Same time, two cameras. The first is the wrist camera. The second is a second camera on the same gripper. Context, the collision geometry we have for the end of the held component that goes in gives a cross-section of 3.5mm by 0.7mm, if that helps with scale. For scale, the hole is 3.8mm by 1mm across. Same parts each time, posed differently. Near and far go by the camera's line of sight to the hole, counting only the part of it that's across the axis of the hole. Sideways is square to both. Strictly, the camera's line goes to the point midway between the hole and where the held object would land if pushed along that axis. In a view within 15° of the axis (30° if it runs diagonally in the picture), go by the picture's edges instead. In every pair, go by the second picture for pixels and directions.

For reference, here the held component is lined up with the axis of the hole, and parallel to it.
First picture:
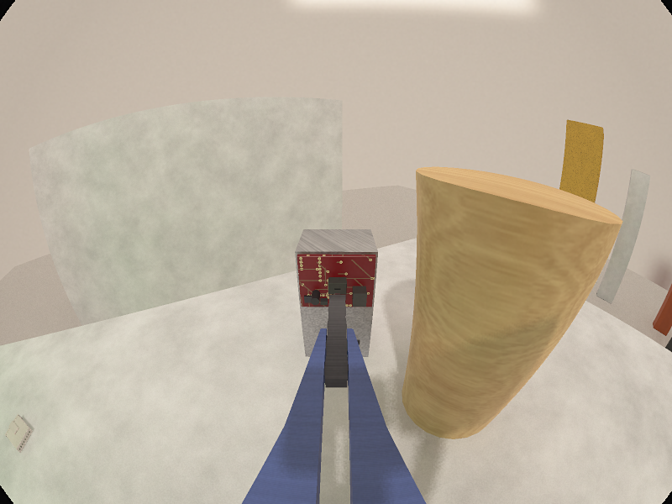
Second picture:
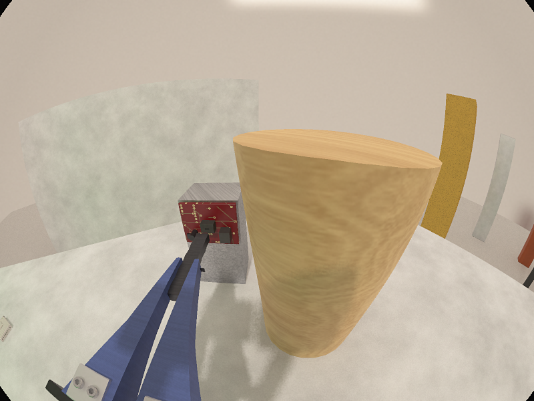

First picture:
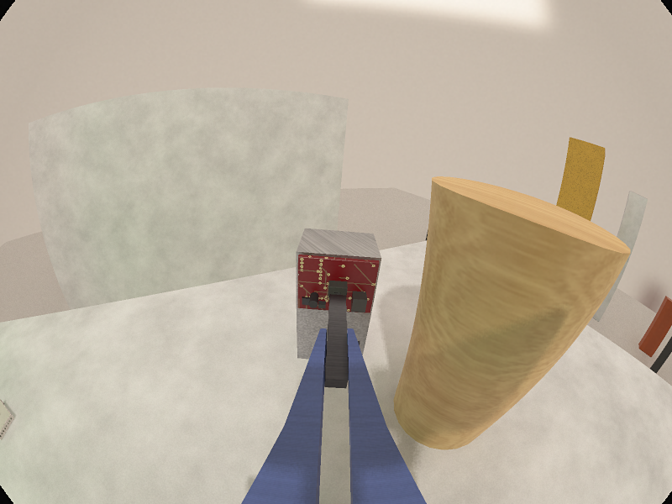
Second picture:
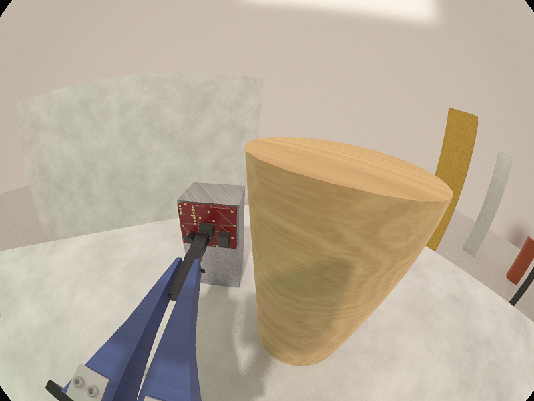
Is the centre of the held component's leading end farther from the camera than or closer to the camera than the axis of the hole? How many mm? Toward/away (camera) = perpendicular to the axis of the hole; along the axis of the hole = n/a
0.1 mm closer

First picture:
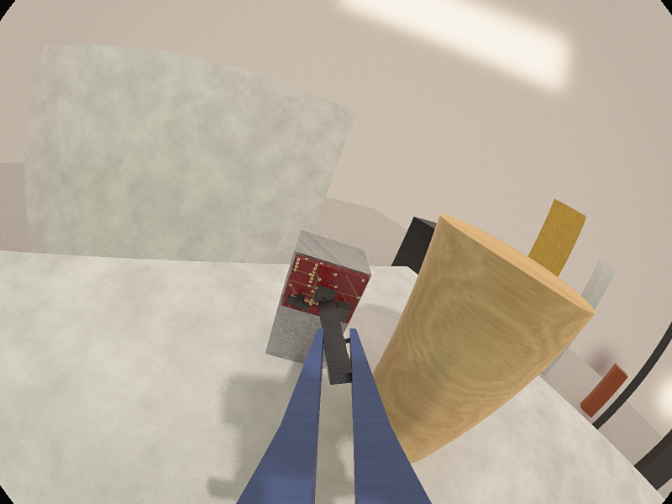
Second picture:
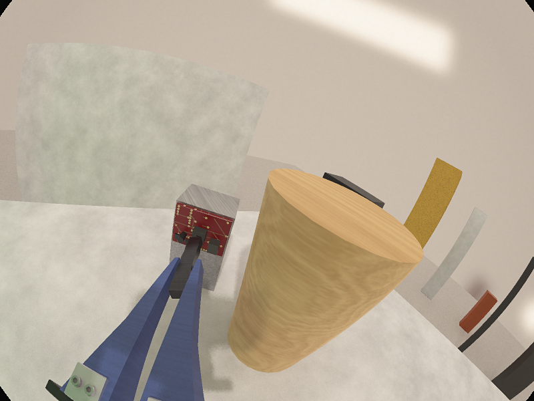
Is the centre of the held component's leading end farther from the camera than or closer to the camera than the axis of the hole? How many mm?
2.1 mm closer
